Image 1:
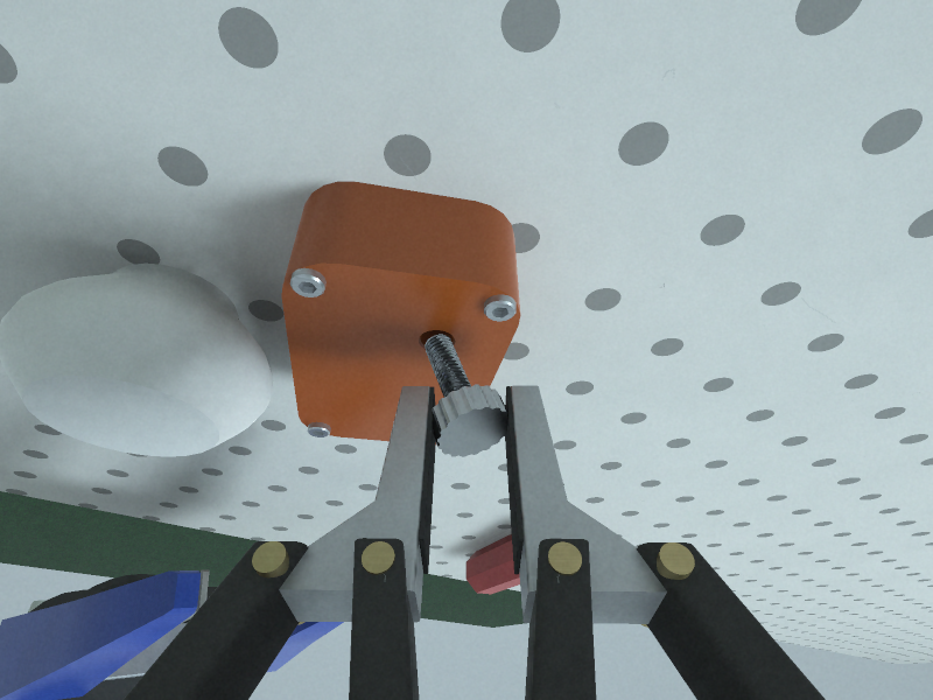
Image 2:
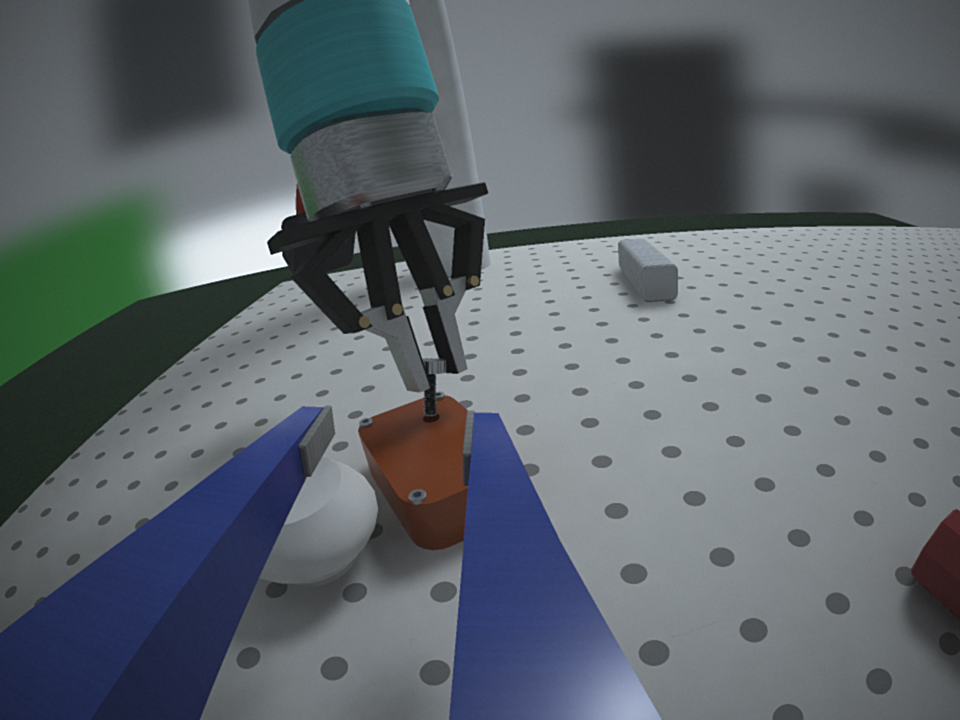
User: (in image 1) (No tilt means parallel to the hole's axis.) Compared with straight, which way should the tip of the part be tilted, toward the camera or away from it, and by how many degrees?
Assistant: Toward the camera, 10.7°
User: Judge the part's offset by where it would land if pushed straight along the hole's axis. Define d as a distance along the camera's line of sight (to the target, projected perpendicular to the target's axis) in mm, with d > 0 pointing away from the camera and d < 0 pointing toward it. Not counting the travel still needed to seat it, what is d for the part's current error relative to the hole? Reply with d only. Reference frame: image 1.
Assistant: -1
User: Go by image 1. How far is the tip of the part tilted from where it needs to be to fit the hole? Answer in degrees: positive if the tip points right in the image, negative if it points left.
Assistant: -17.8°
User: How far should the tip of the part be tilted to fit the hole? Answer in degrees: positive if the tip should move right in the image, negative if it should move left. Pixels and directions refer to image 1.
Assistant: +17.8°
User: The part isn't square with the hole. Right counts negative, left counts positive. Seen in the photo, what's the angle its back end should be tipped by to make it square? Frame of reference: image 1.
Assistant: 17.8°
